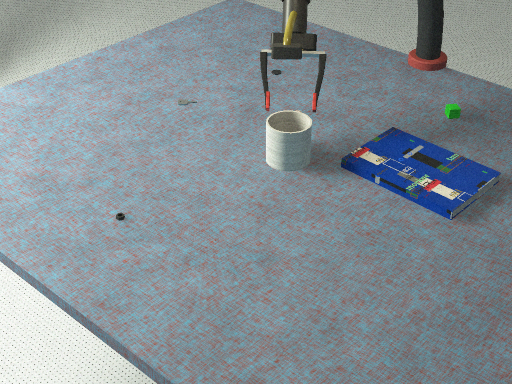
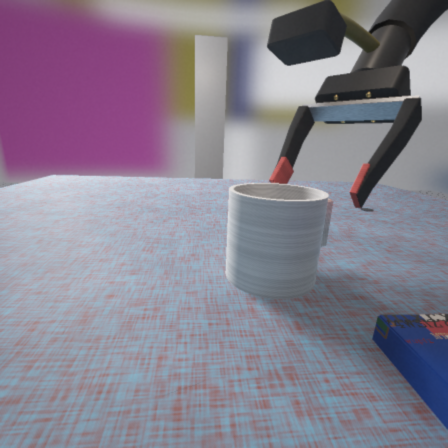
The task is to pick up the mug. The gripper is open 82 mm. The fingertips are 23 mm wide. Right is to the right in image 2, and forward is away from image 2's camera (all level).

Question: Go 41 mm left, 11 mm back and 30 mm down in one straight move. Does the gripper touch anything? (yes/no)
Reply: yes
